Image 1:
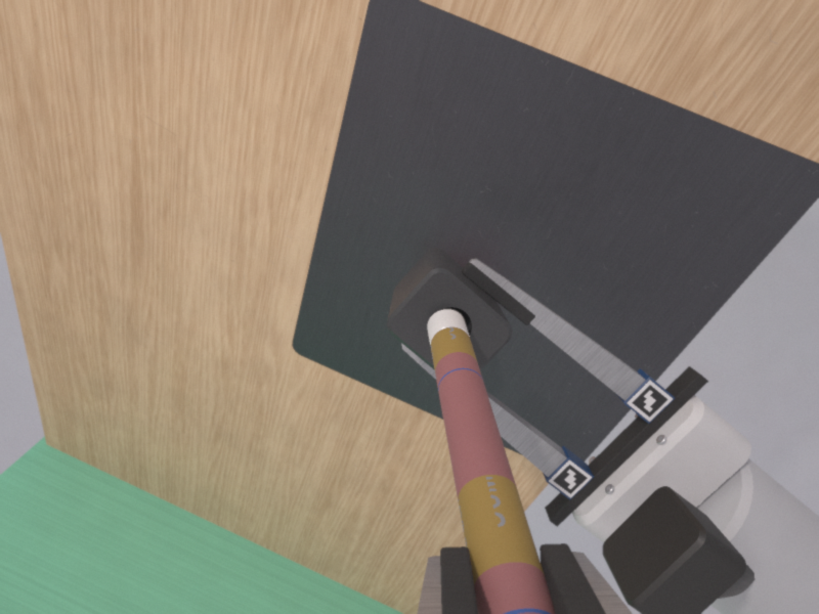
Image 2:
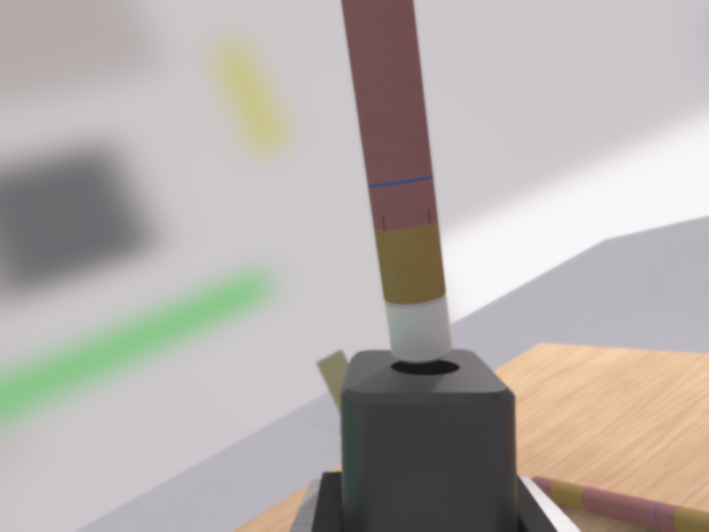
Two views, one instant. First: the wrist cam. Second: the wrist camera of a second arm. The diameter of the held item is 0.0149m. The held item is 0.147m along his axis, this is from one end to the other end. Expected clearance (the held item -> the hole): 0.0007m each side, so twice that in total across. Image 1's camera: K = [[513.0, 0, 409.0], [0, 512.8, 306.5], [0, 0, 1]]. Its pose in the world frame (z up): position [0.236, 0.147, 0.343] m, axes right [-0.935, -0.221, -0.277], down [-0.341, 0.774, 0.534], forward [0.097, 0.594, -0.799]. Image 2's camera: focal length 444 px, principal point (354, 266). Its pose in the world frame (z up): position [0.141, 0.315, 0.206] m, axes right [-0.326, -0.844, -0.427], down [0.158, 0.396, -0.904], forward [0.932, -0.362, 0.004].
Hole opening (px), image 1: (451, 326)
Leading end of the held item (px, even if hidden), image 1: (445, 324)
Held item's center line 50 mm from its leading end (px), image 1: (465, 404)
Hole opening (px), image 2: (424, 366)
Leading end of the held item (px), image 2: (422, 351)
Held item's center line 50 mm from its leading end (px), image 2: (395, 142)
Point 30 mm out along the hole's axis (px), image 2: (422, 240)
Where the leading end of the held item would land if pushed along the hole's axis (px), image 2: (422, 363)
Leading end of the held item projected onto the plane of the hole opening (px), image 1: (445, 322)
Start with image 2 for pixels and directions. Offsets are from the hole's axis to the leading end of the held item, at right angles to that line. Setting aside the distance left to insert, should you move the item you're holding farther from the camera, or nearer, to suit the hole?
Nearer
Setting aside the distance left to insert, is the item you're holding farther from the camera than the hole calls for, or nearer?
Farther
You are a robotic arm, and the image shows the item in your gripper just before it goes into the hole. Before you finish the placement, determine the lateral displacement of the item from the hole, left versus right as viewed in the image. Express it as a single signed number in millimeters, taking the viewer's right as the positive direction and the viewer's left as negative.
-0.6 mm
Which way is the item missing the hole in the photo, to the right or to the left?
It's missing it to the left.
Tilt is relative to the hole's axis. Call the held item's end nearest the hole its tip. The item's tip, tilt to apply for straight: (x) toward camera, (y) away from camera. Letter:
x
